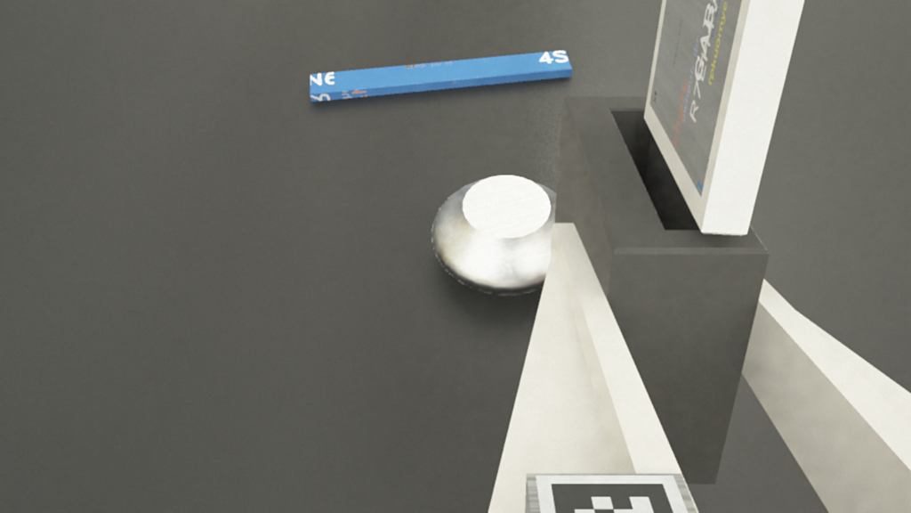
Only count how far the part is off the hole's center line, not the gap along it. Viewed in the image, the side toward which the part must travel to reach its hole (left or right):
Left
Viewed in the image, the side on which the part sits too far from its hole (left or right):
Right
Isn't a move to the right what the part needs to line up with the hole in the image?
No
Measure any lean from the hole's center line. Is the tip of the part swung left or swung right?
It's swung left.
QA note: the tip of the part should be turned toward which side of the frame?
Right
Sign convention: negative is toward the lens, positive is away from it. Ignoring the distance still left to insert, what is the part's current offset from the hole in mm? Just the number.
-7
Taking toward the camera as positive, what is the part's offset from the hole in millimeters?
7 mm
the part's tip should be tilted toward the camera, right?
no
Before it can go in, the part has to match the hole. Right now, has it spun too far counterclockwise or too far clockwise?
clockwise
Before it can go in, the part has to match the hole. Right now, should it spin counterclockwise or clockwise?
counterclockwise
